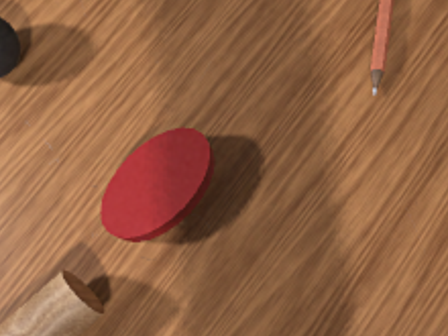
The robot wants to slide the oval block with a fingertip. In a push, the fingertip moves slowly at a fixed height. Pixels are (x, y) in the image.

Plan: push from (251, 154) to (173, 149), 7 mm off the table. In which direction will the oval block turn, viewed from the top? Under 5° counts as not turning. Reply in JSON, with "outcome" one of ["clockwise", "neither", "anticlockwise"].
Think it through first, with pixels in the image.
In the image, it goes mostly left.
The center of mass is at (159, 185).
The push's line passes above the center of mass.
Pushing left, above the center of mass, turns it counterclockwise.
Answer: {"outcome": "anticlockwise"}
